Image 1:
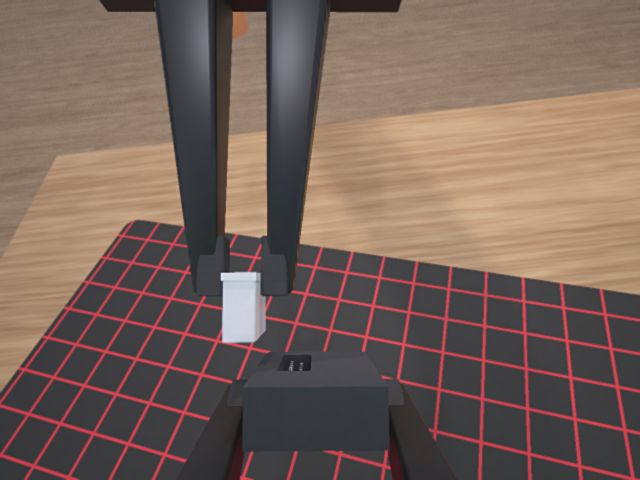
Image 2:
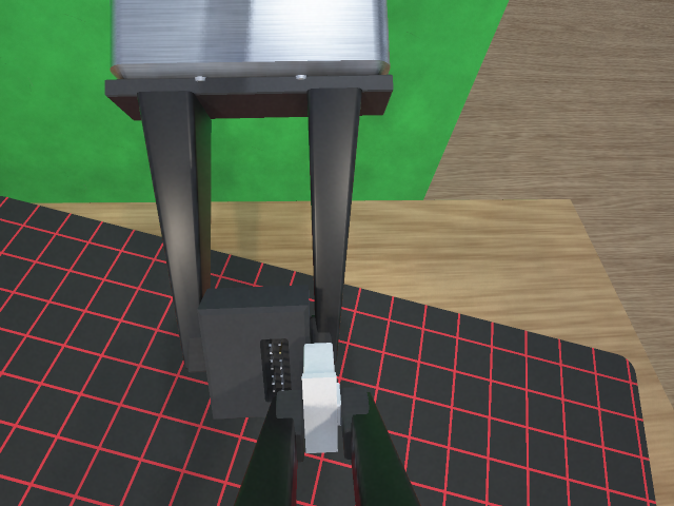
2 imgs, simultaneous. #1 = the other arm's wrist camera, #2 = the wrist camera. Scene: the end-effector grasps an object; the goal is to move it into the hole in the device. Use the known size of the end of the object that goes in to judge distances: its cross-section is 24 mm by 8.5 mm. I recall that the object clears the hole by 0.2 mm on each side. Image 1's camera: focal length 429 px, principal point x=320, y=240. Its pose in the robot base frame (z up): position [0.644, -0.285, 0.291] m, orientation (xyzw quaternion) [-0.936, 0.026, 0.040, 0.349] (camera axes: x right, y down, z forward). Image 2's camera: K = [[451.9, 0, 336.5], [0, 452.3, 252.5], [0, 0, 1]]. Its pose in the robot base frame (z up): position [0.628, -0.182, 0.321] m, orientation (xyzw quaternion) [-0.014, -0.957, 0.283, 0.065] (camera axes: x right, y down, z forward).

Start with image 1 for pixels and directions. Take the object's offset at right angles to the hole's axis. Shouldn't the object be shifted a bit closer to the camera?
No

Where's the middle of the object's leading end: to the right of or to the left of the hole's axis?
Left

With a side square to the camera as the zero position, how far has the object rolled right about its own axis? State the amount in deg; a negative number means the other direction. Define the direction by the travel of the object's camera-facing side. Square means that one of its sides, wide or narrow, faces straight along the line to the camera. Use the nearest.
-9.1

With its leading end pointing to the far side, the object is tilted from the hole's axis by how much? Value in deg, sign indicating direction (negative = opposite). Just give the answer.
0.0

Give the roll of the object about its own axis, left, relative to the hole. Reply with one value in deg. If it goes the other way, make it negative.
0.0
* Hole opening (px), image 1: x=295, y=362
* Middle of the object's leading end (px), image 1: x=245, y=336
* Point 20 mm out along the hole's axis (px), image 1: x=295, y=292
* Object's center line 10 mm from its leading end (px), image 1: x=246, y=301
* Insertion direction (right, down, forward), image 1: [0.00, 1.00, -0.09]
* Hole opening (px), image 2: x=276, y=371
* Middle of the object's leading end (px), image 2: x=319, y=376
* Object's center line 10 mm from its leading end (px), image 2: x=320, y=397
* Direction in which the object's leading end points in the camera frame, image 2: [-0.05, -0.37, 0.93]
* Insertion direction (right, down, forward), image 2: [-0.05, -0.37, 0.93]
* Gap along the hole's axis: 7.7 mm
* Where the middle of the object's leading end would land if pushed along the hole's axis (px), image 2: x=319, y=361
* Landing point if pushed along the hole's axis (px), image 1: x=245, y=364

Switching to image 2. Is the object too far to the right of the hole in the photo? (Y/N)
Y
